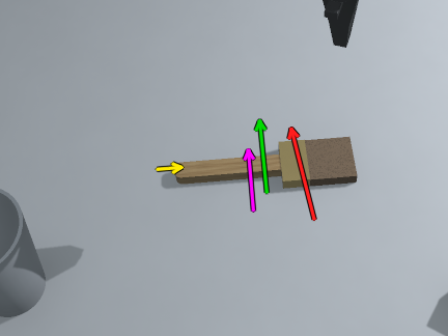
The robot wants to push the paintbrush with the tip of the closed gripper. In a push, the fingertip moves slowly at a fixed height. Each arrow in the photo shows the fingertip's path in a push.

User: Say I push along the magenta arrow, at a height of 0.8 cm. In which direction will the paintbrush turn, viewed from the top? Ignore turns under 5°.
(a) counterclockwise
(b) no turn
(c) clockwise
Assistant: c
